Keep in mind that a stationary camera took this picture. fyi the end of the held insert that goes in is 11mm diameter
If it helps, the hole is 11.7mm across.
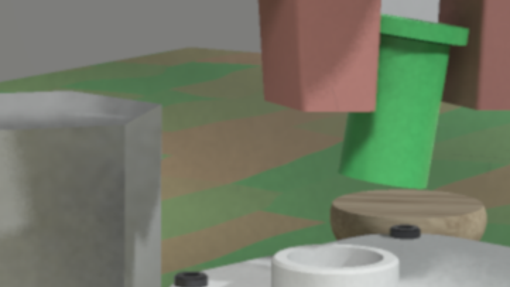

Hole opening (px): [335, 256]
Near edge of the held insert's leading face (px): [383, 184]
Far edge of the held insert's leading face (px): [381, 175]
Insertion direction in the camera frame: [-0.01, 1.00, 0.08]
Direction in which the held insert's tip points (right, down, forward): [-0.16, 0.99, 0.00]
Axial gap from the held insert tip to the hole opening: 8.8 mm
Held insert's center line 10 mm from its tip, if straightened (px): [382, 98]
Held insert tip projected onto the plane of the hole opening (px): [381, 250]
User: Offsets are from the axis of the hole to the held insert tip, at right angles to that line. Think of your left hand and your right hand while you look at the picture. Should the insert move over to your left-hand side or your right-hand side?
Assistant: It should move over to the left-hand side.
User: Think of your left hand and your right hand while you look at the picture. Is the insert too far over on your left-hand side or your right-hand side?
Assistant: It's too far over on the right-hand side.
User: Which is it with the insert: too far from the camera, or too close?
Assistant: Too far from the camera, 3.7 mm.
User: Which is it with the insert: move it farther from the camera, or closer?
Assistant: Move it closer to the camera, 3.7 mm.
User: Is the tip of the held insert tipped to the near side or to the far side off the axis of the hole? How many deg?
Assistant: 4.9° to the near side
